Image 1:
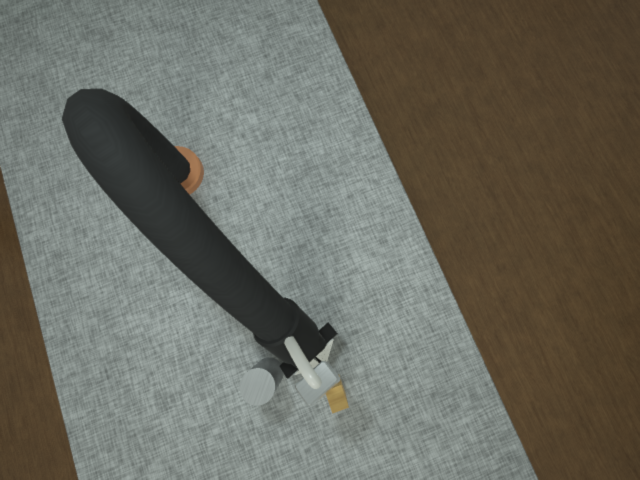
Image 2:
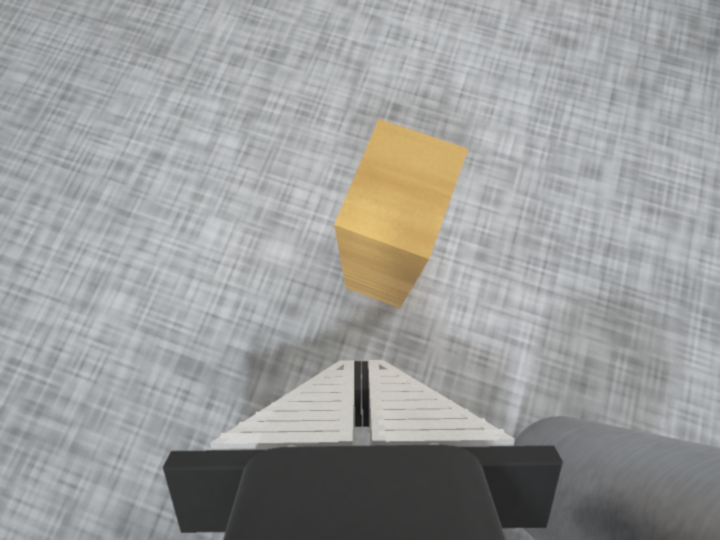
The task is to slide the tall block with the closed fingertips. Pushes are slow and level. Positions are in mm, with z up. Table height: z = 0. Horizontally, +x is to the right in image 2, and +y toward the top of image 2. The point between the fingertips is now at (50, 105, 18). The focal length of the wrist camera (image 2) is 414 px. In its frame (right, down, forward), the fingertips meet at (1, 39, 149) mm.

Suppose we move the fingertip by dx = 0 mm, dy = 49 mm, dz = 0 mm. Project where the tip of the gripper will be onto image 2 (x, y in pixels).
(360, 247)

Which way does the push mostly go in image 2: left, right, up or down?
up

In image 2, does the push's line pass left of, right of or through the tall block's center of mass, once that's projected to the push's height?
Left of it

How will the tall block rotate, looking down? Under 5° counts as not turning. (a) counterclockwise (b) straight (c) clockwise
c

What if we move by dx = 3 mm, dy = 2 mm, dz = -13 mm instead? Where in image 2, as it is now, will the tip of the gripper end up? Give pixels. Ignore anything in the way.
(368, 373)
